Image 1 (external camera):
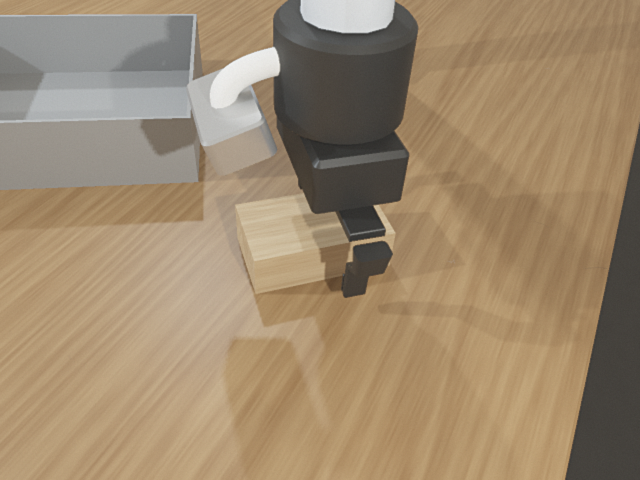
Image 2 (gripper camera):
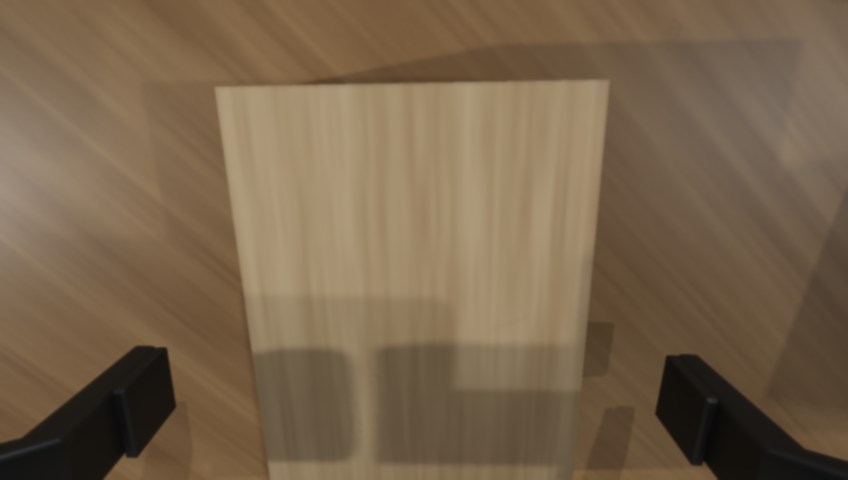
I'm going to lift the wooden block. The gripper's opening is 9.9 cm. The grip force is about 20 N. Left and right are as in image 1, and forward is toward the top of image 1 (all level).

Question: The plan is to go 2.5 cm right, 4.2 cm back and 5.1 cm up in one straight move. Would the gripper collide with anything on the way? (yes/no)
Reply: no
